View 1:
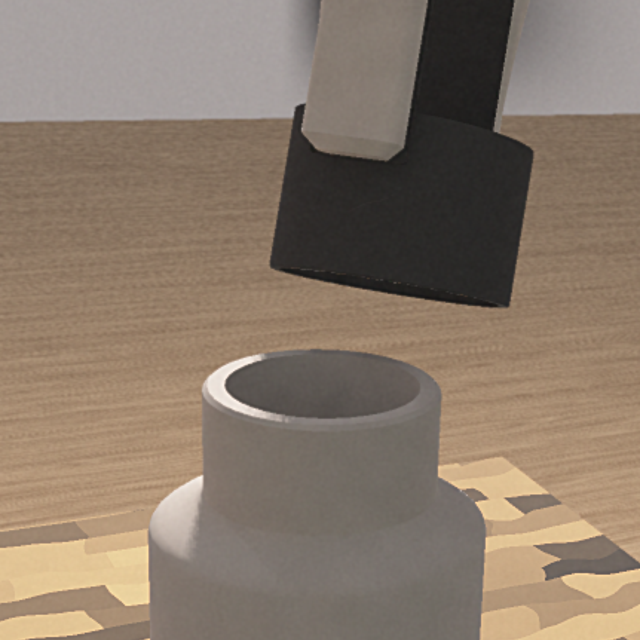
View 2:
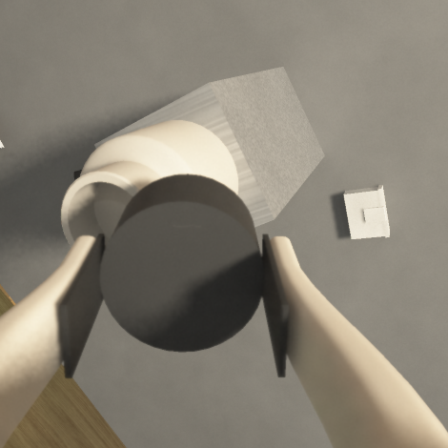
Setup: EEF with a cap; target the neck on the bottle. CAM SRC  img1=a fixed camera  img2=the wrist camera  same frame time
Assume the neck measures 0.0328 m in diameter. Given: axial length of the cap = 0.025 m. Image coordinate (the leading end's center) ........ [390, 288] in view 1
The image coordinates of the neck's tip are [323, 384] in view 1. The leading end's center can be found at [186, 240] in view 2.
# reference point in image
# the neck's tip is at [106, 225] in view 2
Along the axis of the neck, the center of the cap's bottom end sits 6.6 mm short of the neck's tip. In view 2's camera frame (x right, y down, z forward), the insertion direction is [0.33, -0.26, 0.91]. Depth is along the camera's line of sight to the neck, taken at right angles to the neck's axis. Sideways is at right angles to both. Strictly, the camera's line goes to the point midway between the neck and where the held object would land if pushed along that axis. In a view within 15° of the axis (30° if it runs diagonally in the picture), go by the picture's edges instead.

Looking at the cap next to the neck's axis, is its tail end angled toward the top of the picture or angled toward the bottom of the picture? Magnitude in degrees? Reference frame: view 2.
Down, 12.7 degrees
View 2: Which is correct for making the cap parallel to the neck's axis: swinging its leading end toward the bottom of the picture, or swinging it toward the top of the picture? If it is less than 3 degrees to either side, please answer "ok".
Down
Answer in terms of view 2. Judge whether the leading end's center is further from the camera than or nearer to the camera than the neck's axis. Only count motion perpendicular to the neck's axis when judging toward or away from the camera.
Nearer
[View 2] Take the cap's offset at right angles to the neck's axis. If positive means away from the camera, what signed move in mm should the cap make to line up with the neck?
+23.4 mm
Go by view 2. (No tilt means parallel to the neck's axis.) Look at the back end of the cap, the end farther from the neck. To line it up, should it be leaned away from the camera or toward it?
Away
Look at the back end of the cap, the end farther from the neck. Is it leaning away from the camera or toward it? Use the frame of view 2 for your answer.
Toward it
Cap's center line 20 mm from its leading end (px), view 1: [411, 162]
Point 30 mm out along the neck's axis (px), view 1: [328, 173]
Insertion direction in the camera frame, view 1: [-0.09, 0.94, 0.32]
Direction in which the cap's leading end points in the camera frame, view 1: [-0.16, 0.99, -0.02]
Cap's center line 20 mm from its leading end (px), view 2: [183, 271]
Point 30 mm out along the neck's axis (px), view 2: [44, 262]
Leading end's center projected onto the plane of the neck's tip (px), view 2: [195, 232]
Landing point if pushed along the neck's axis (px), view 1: [389, 328]
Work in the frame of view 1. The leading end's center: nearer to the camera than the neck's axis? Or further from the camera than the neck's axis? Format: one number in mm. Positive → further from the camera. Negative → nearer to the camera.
+27.3
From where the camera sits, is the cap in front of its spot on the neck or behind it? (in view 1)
behind
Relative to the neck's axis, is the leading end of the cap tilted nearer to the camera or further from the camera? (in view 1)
Nearer
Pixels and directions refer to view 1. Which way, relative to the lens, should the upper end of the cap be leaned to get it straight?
Toward the lens
